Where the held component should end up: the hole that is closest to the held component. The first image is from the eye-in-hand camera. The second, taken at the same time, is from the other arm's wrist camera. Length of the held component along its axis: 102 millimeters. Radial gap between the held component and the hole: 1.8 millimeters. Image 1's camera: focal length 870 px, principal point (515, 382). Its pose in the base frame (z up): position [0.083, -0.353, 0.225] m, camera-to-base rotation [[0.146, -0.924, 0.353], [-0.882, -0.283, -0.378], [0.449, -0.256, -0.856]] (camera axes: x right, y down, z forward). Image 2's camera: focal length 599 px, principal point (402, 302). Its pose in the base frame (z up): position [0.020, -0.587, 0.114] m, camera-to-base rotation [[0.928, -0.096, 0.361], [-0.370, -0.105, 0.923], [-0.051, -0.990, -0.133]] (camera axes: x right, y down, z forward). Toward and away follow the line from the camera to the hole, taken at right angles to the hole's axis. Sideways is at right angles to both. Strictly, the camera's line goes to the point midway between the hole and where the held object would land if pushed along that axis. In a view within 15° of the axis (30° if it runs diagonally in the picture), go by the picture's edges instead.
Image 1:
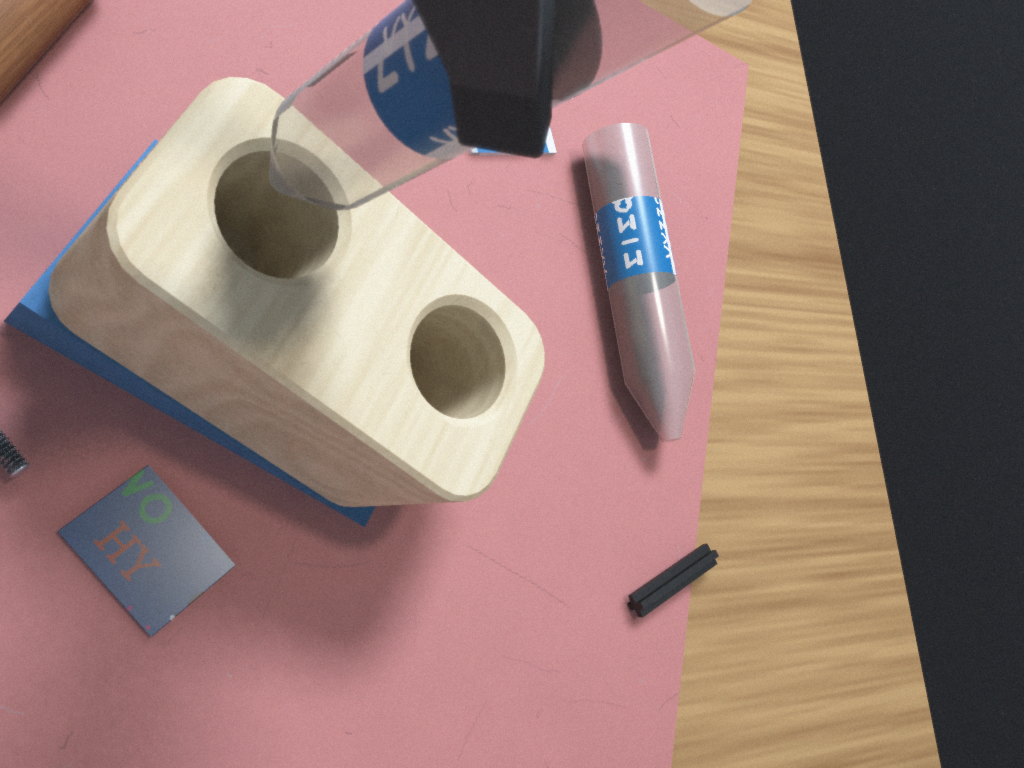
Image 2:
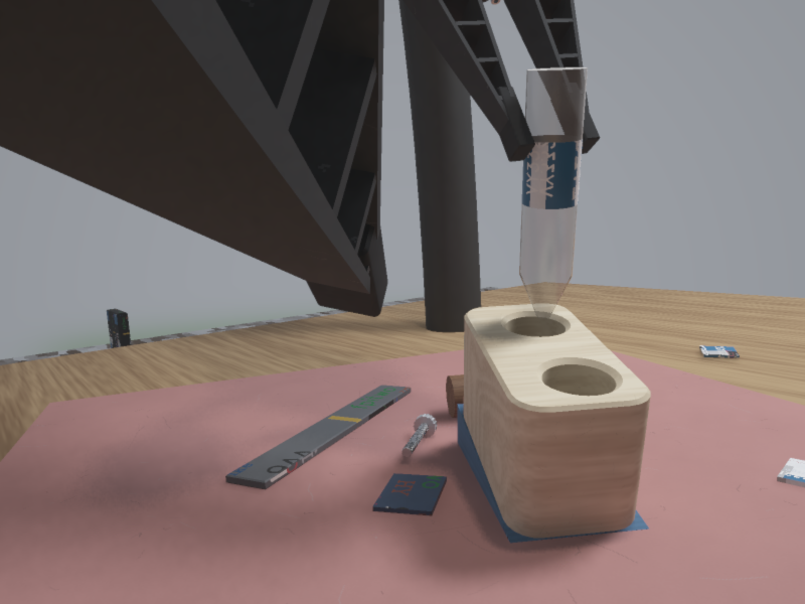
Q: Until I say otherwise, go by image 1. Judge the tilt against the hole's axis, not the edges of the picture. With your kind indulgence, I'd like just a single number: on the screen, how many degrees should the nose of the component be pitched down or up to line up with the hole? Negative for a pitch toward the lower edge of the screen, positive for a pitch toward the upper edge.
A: -2°
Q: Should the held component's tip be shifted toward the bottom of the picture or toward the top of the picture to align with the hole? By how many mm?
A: Down, 4.9 mm
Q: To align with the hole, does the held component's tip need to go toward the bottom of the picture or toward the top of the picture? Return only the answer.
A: Down
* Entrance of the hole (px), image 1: (283, 211)
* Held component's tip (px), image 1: (282, 179)
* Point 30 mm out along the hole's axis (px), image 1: (355, 161)
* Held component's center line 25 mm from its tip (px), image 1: (344, 139)
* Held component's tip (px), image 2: (543, 316)
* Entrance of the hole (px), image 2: (535, 323)
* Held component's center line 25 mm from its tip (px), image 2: (546, 263)
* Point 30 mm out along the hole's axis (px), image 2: (538, 257)
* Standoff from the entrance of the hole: 1.2 mm
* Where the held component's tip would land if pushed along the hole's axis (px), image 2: (543, 319)
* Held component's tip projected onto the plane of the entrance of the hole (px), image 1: (279, 181)
